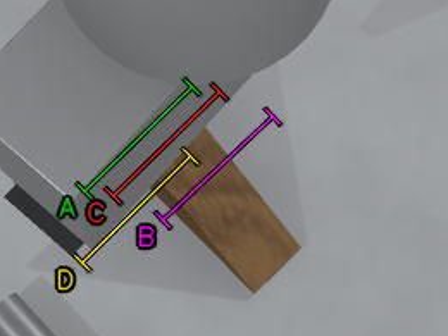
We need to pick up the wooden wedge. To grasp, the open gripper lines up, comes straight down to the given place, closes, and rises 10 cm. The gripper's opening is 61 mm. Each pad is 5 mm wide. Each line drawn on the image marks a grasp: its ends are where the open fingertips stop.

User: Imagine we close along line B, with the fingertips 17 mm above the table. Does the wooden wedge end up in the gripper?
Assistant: Yes
